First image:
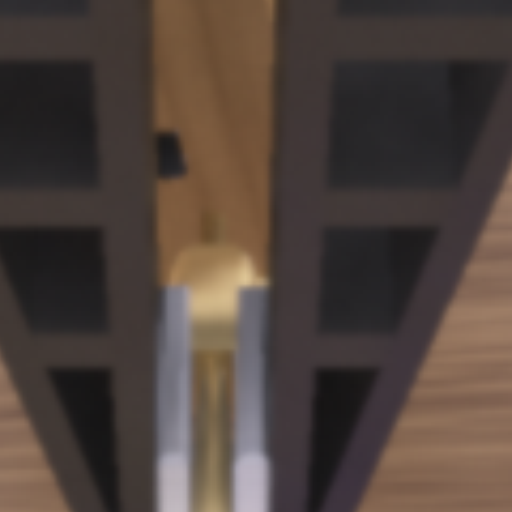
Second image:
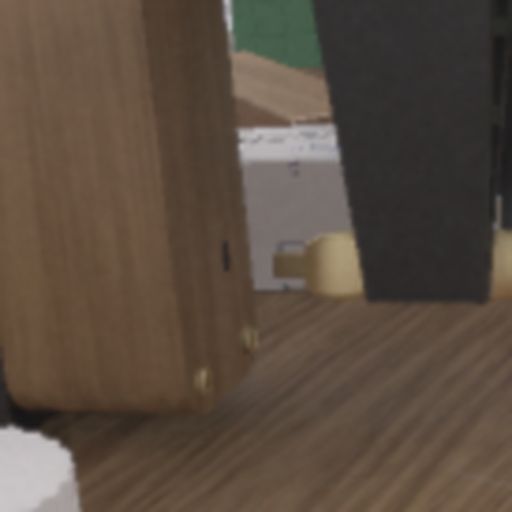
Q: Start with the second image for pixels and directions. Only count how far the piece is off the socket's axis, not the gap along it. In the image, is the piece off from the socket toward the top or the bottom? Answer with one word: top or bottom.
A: bottom

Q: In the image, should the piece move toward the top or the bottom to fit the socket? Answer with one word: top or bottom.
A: top

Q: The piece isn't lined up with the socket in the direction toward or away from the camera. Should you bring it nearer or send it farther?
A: Nearer

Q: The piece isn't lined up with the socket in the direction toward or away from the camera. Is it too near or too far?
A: Too far

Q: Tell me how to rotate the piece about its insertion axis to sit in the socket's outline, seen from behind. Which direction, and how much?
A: Counterclockwise, 11 degrees
